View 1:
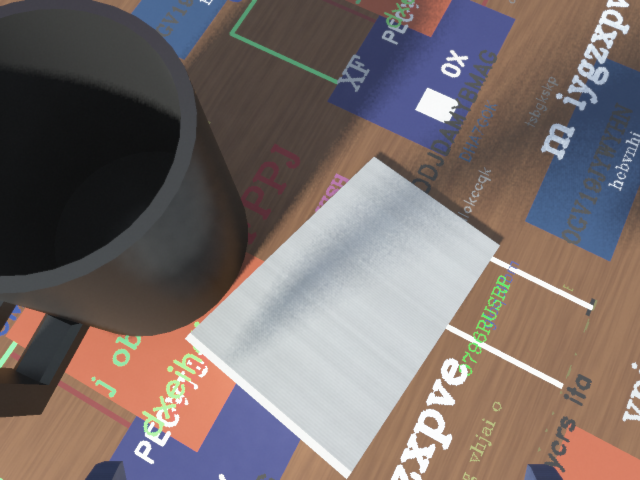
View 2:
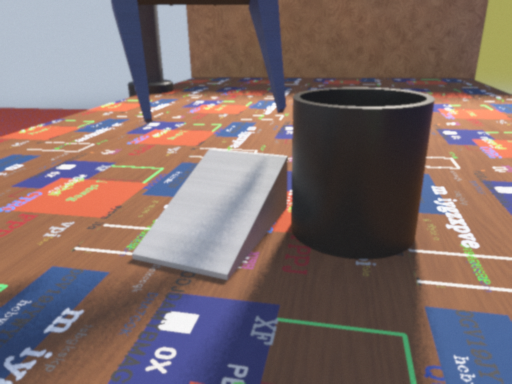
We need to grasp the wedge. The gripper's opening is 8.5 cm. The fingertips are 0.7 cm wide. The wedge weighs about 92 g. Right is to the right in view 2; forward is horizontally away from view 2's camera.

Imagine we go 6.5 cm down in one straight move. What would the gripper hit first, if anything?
The table
